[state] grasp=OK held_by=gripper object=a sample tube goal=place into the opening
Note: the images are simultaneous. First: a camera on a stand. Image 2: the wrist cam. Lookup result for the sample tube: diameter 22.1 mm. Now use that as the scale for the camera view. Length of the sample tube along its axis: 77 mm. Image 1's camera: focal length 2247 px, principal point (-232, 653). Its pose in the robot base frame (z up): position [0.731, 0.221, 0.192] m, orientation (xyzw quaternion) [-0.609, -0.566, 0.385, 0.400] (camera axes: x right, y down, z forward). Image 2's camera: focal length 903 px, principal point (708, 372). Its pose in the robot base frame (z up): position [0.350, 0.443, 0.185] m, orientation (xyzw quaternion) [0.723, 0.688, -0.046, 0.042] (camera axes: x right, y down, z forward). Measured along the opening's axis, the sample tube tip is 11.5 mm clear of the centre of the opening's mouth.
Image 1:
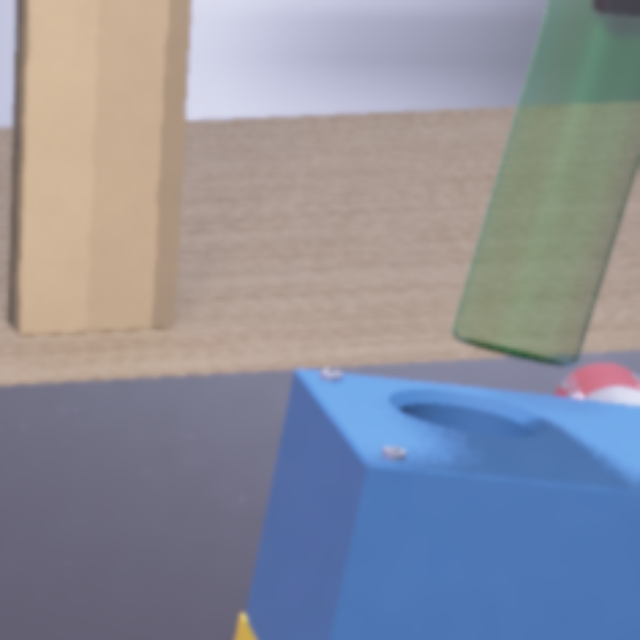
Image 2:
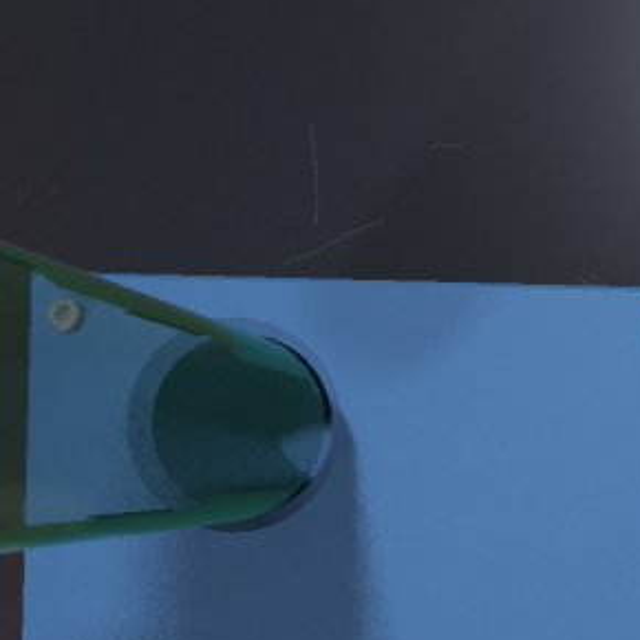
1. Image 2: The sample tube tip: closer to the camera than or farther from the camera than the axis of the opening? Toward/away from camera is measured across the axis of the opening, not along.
closer
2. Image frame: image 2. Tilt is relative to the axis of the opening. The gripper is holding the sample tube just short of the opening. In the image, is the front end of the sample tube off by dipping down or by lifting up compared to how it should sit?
down
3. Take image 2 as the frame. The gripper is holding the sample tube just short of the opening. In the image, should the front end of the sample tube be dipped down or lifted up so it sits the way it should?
up
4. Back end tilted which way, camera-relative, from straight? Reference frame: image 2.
Toward the camera.
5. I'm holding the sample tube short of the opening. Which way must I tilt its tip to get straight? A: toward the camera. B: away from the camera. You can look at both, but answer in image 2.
A
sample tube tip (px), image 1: (512, 352)
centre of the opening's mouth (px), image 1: (467, 412)
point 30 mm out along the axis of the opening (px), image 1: (506, 246)
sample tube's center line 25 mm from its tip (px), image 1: (554, 211)
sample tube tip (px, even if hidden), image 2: (229, 426)
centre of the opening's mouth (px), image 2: (234, 424)
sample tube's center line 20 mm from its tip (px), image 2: (140, 416)
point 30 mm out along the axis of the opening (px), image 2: (69, 443)
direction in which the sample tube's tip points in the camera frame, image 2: [-0.10, 0.11, 0.99]
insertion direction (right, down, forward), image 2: [0.00, 0.00, 1.00]
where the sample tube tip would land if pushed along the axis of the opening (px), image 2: (277, 421)
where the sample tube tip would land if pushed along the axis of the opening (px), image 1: (497, 414)
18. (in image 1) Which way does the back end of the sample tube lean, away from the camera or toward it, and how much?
Away from the camera, 8 degrees.
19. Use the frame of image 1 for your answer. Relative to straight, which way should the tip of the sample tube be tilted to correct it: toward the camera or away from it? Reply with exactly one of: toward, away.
away
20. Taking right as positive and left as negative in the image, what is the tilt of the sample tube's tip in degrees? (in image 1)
-3°
